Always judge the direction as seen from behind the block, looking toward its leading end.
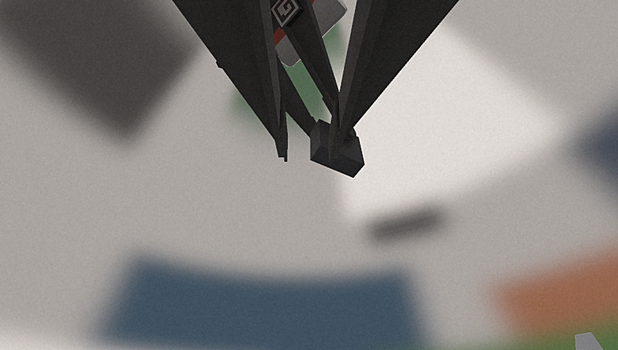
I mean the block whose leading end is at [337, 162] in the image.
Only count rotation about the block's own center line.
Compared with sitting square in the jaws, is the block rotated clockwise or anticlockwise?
clockwise
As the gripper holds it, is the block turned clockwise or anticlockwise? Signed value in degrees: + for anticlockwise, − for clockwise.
-17
